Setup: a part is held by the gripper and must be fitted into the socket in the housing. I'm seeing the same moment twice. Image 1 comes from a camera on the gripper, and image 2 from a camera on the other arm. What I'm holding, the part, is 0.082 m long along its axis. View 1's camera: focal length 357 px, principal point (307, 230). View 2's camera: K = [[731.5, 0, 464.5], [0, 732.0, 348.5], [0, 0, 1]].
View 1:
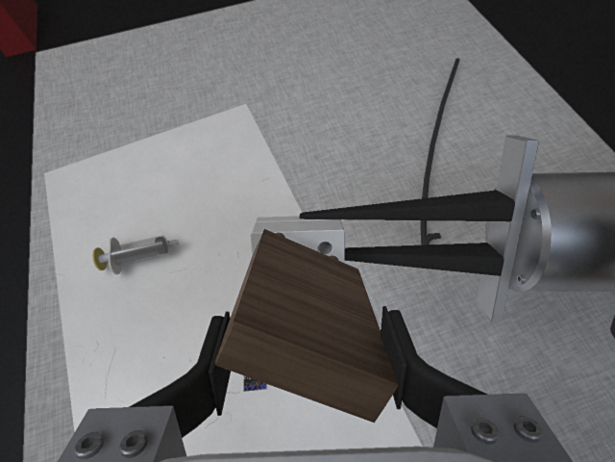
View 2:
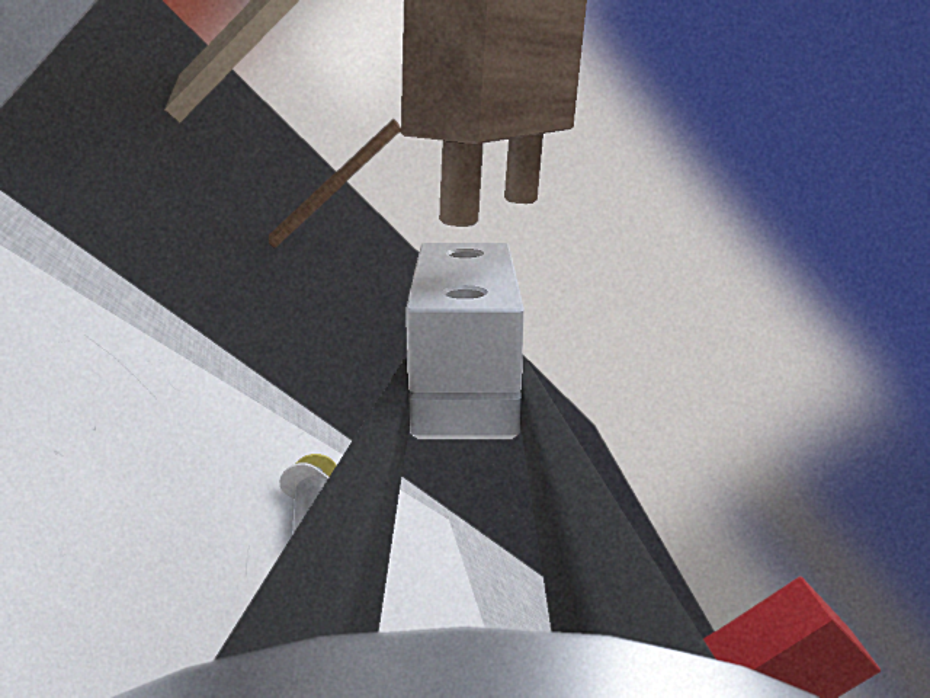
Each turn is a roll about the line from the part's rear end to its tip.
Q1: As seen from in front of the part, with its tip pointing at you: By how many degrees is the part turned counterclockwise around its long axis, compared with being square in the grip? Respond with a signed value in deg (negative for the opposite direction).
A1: +26

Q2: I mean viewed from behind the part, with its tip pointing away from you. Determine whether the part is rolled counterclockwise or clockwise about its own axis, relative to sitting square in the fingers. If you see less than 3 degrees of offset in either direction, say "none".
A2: Clockwise

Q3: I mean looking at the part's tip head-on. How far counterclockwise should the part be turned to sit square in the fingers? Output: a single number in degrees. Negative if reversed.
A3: -26
